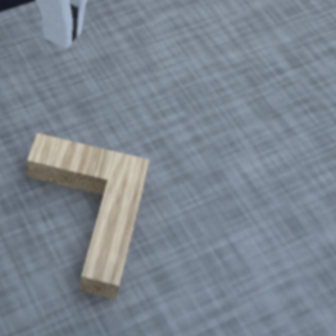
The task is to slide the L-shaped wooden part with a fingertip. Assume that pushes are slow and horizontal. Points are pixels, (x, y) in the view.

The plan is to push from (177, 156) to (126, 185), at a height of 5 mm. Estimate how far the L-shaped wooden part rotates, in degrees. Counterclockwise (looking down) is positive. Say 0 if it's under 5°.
0

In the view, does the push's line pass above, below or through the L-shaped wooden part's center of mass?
Through it

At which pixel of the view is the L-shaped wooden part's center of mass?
(98, 200)
